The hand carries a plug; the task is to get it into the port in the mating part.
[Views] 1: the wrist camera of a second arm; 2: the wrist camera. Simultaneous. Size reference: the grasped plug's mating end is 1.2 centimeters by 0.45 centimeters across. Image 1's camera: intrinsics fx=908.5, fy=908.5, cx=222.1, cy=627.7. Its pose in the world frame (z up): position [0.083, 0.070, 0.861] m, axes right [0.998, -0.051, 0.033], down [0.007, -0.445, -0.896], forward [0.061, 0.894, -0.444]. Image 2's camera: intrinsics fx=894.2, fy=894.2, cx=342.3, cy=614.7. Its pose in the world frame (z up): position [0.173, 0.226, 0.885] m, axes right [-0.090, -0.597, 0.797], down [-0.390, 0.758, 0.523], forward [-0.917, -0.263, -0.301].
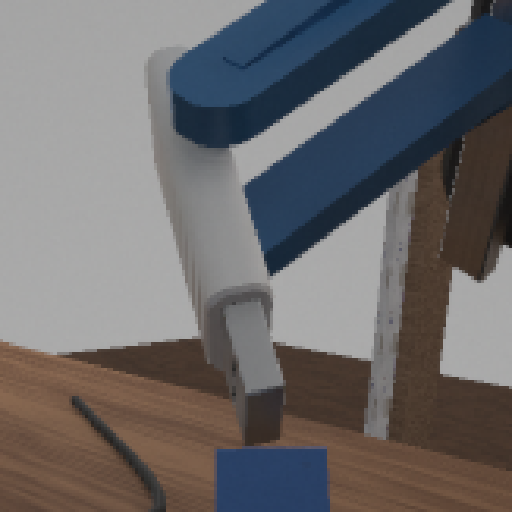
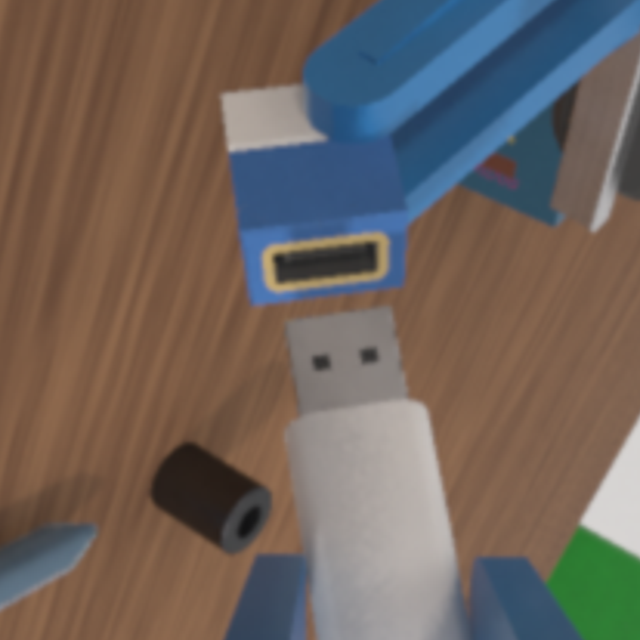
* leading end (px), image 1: [264, 419]
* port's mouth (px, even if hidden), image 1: [266, 488]
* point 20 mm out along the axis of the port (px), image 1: [262, 338]
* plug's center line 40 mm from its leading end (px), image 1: [189, 151]
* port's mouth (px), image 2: [326, 262]
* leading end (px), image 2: [336, 322]
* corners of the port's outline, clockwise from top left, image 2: [271, 253], [378, 239], [378, 271], [275, 284]
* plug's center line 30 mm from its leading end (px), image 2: [382, 577]
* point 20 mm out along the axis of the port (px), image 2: [350, 401]
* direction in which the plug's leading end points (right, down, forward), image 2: [-0.16, -0.97, 0.19]
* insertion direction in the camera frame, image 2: [-0.14, -0.91, 0.40]
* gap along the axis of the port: 9 mm
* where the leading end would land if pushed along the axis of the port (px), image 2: [326, 263]
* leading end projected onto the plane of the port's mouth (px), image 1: [266, 488]

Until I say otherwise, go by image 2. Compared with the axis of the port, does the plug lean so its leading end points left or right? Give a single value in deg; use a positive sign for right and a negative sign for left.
0

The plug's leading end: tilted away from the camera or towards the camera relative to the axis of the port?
towards

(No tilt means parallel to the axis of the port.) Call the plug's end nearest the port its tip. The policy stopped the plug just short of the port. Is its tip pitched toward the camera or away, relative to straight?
Its tip is pitched toward the camera.

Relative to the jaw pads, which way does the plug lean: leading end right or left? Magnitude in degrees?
left, 10°
